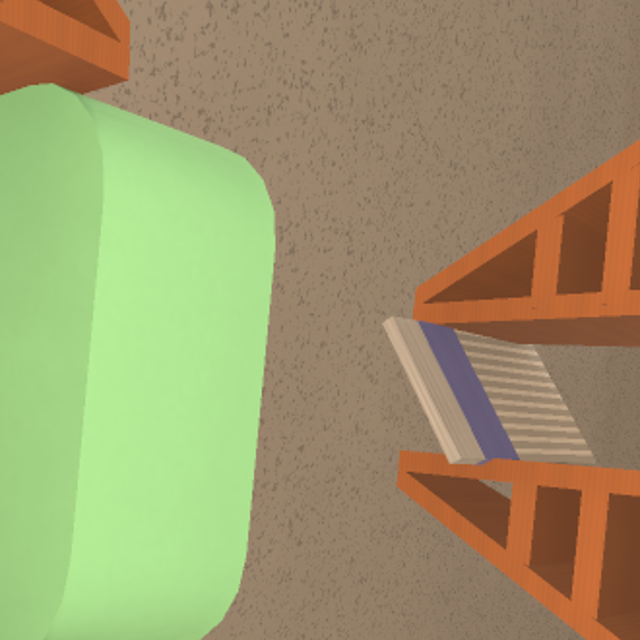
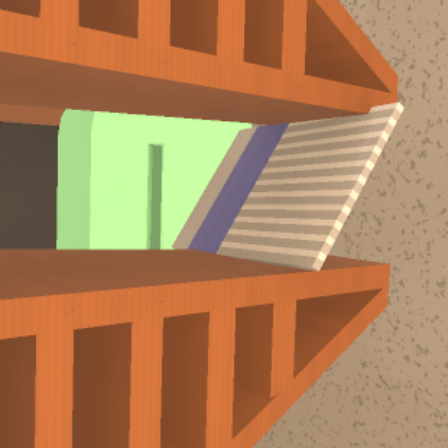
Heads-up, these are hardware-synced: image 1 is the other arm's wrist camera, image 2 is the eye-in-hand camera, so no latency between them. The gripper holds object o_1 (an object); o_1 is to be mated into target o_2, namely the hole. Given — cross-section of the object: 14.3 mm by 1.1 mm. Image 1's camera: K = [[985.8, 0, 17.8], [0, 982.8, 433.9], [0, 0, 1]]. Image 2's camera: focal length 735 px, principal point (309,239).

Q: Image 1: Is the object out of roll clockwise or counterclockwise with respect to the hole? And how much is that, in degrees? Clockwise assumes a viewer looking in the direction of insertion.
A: 31° clockwise
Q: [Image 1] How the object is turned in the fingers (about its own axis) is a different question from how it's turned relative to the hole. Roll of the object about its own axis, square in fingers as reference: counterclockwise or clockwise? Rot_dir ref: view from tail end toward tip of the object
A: clockwise
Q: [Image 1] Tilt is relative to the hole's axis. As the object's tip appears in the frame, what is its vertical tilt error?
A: Tip tilted down
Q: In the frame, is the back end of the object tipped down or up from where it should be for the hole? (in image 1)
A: up
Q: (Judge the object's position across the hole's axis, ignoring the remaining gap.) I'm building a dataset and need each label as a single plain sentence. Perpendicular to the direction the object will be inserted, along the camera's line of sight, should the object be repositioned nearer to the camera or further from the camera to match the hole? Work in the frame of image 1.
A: It should be repositioned further from the camera.
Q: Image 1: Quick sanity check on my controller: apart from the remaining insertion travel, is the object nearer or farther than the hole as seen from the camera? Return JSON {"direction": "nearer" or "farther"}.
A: {"direction": "nearer"}
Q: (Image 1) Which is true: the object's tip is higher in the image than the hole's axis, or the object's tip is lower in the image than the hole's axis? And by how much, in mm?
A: 2 mm higher
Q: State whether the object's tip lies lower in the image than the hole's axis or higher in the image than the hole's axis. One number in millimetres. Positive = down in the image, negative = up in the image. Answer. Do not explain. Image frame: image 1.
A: -2
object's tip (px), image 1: (420,388)
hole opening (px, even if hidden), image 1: (166,378)
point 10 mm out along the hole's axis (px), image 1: (251,390)
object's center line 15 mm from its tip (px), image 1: (506,396)
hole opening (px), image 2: (155,200)
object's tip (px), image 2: (210,190)
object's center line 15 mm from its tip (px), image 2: (284,187)
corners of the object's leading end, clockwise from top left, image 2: (239,130), (247,136), (180,252), (171,246)
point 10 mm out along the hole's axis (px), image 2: (186,202)
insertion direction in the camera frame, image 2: [-0.56, -0.08, 0.83]
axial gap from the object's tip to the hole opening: 27 mm
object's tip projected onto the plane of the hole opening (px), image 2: (121,185)
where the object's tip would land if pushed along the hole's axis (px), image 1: (220,353)
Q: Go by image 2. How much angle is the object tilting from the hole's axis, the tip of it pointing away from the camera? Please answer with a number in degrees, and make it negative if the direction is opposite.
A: 2
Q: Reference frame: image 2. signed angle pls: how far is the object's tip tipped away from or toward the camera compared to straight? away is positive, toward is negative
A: +2°
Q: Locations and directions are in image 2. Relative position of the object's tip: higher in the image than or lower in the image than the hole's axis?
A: higher
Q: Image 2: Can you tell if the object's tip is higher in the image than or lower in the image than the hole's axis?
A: higher
